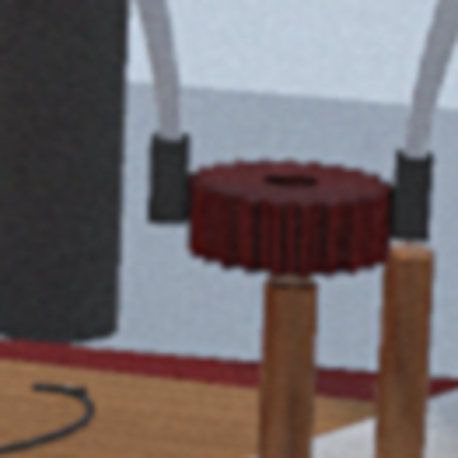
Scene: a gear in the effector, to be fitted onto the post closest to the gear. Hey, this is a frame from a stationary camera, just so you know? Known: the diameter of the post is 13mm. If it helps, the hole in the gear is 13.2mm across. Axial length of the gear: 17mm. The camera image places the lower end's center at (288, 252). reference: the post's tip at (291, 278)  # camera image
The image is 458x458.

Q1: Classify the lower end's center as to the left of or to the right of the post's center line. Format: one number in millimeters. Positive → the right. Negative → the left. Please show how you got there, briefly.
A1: Lower end at (288, 252), post at (291, 278)
Gap along the axis ≈ 7.0 mm
Pushed straight on, it lands at (287, 283)
Its miss has a component of 3.3 px to the left
Scale that way ≈ 4.39 px/mm
Offset = 3.3 / 4.39 = 0.8 mm
Answer: -0.8
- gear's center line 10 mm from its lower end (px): (290, 209)
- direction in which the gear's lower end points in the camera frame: [-0.07, 0.92, 0.38]
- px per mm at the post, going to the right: 4.4
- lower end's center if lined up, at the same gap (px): (292, 248)
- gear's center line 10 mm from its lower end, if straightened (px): (290, 209)
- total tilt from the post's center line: 2 degrees
